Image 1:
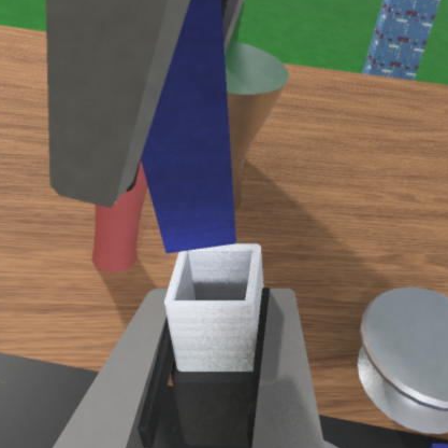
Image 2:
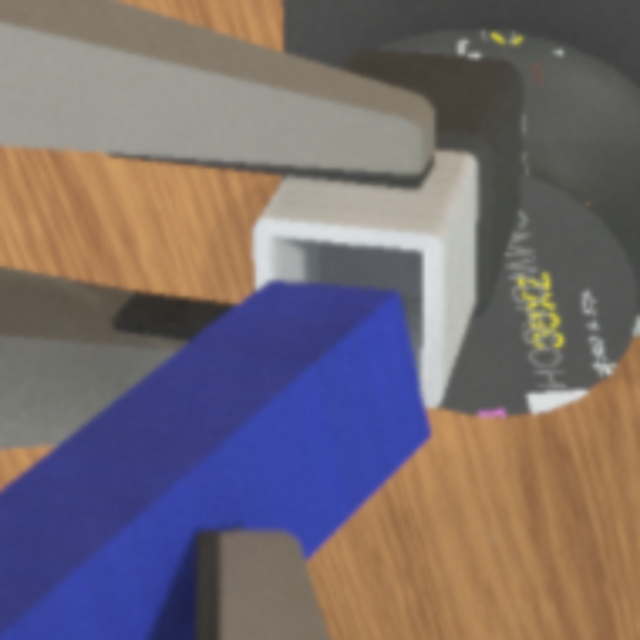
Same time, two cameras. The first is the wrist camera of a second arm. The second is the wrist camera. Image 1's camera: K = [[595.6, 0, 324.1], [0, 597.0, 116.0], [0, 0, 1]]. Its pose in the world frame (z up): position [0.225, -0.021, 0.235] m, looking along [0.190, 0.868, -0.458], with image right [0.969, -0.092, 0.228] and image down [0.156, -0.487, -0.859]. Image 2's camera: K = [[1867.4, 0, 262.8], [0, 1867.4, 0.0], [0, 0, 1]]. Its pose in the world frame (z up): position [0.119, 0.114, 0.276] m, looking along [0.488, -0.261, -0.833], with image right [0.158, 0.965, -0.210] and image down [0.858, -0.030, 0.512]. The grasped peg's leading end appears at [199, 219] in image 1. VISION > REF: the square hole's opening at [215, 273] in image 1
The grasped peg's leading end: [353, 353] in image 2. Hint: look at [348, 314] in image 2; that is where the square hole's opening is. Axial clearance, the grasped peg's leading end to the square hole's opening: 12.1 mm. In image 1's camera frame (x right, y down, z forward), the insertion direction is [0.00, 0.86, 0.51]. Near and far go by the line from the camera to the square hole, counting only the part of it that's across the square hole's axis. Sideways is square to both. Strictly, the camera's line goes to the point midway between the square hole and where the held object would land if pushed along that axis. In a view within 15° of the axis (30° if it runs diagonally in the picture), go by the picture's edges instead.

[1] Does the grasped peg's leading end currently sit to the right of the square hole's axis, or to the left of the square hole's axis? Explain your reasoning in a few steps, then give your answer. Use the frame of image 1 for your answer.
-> Tip at [199, 219], square hole at [215, 273]
Gap along the axis ≈ 12.1 mm
Pushed straight in, it lands at [205, 262]
Its miss has a component of 8.5 px left
Scale that way ≈ 4.77 px/mm
Offset = 8.5 / 4.77 = 1.8 mm
=> Left

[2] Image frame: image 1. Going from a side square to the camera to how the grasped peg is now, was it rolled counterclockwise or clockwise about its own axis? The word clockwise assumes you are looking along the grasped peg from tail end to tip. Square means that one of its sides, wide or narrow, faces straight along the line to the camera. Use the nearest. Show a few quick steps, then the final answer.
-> Across its tip, its midline runs from [167, 223] to [230, 215]
Square to the camera, that would run from [167, 225] to [230, 213]
So it's rolled about 4° clockwise
=> Clockwise

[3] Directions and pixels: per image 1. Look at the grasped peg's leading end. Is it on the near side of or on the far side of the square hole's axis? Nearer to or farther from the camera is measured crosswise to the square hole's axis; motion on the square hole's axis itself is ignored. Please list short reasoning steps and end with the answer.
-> Image 1: tip at [199, 219], square hole at [215, 273]
Image 2: tip at [353, 353], square hole at [348, 314]
Let g be the gap along the axis, d the offset away from image 1's camera, and s the offset to the right in image 1
s ≈ -1.8 mm
In image 1 it looks 11.2 mm out along the axis: 0.72 g + 0.7 d + 0.01 s = 11.2
In image 2 it looks 2.9 mm out along the axis: 0.5 g - 0.53 d + 0.69 s = 2.9
Solving: g = 12.1 mm, d = 3.6 mm
=> Far side

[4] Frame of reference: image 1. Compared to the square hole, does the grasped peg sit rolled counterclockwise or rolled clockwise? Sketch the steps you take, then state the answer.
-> Across its tip, its midline runs from [167, 223] to [230, 215]
Matched to the square hole, that would run from [168, 217] to [230, 221]
So it's rolled about 12° counterclockwise
=> Counterclockwise

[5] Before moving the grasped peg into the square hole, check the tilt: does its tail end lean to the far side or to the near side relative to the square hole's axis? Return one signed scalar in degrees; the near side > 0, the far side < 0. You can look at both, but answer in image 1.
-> 21

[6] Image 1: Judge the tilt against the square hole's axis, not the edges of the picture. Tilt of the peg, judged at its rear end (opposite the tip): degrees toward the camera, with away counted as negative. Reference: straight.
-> 21°

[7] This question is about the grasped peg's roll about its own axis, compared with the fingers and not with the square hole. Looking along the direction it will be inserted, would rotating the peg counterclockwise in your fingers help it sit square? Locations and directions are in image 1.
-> No

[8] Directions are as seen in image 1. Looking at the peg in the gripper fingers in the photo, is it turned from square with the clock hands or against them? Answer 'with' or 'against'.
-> against

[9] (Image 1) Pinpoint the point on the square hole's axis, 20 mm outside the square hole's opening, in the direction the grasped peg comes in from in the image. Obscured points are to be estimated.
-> [205, 198]

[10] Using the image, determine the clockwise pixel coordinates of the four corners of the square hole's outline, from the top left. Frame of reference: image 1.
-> [188, 249], [252, 249], [245, 299], [174, 299]

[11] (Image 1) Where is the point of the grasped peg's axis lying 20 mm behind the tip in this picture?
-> [190, 164]

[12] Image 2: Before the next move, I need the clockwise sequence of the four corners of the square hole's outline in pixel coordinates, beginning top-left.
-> [273, 237], [423, 252], [422, 390], [275, 373]

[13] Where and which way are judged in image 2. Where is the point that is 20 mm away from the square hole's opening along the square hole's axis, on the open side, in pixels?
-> [296, 421]

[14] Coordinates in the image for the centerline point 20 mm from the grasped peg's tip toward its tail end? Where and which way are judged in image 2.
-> [216, 473]

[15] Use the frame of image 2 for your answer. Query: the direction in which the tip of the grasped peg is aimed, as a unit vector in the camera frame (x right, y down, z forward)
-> [0.58, -0.34, 0.74]

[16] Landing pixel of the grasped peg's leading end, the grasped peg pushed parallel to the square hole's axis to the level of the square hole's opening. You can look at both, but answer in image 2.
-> [380, 292]
